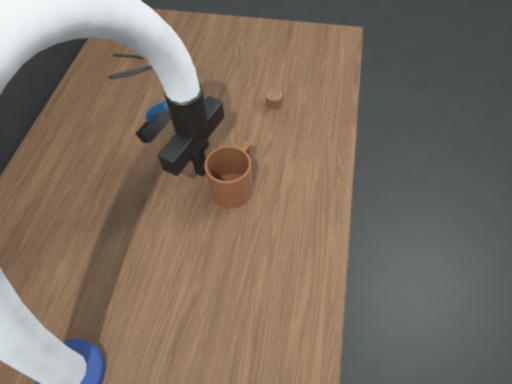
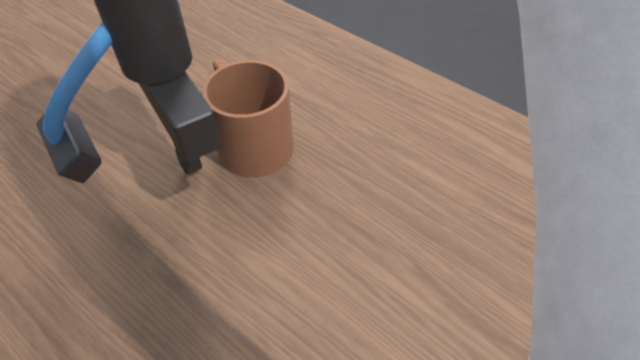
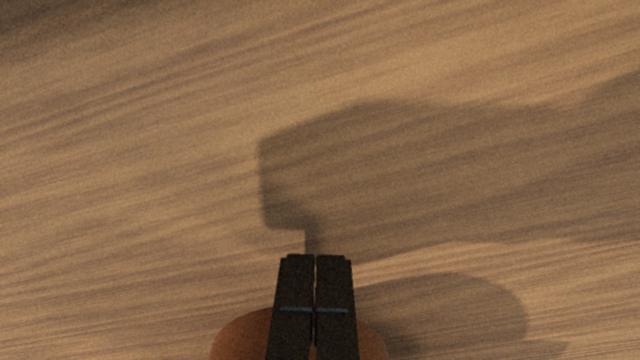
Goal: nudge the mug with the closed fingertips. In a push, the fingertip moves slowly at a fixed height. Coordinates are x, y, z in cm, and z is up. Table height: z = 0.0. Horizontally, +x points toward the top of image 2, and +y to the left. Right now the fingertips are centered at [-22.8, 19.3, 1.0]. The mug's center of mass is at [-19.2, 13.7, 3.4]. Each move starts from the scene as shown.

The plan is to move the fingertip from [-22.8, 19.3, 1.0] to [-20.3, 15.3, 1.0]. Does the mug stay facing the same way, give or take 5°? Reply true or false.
true

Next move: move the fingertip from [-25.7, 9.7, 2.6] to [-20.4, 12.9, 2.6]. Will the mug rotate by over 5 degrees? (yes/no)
no

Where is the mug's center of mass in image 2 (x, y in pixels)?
[249, 120]

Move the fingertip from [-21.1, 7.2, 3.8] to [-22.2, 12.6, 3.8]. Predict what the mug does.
It slides, and turns clockwise by about 35° (seen from above).

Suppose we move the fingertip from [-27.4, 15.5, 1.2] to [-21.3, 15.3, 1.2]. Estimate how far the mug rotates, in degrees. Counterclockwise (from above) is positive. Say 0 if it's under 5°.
-26

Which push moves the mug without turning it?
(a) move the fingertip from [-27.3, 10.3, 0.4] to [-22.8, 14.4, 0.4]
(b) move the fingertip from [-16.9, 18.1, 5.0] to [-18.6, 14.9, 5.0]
(b)

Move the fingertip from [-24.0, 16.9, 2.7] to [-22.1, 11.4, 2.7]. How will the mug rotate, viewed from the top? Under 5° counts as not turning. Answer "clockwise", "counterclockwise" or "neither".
counterclockwise

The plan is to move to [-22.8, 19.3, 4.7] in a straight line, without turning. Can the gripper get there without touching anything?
Yes

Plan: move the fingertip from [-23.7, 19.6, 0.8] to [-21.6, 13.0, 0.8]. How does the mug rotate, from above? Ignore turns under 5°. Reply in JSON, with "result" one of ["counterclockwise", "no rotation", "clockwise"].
{"result": "counterclockwise"}

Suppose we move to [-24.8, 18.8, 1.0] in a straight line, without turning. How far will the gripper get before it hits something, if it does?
All the way
